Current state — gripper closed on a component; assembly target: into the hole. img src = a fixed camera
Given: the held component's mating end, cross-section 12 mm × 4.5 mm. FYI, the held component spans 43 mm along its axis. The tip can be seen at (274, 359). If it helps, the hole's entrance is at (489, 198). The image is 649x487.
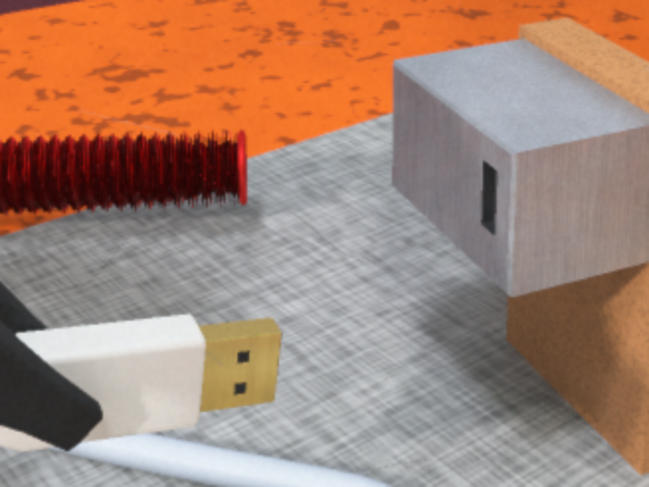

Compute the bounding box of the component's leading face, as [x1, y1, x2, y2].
[265, 316, 282, 402]

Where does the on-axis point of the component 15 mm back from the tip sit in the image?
(175, 372)

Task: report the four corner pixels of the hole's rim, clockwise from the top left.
(483, 159), (497, 171), (495, 236), (481, 224)

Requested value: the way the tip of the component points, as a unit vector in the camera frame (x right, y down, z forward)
[0.91, -0.02, 0.42]

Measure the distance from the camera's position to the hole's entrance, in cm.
22.4 cm

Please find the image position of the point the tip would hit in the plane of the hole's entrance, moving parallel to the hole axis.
(538, 291)

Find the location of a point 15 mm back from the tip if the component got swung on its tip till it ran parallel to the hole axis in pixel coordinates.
(175, 385)

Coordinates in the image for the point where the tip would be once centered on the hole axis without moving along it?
(234, 254)

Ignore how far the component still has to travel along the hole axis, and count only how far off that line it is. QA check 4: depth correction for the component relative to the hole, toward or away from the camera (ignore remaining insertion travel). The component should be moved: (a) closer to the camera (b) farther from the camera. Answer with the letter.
b

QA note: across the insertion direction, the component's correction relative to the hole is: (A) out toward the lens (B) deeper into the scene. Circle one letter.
B

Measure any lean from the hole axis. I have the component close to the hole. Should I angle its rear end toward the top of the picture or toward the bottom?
Bottom

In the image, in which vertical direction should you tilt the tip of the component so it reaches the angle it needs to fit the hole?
Up

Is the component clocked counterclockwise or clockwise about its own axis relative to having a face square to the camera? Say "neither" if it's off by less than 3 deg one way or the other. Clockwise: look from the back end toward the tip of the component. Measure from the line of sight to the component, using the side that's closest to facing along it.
clockwise
